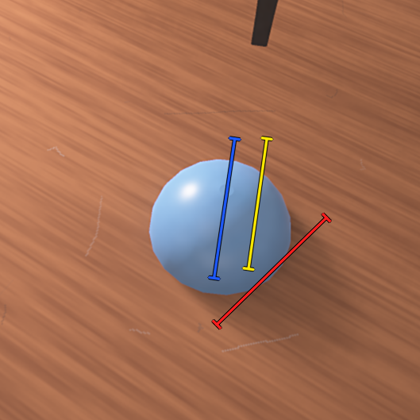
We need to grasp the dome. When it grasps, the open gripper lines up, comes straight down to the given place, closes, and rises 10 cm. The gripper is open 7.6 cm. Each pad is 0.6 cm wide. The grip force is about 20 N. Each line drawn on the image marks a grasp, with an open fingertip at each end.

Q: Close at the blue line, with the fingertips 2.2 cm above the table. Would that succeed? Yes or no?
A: No
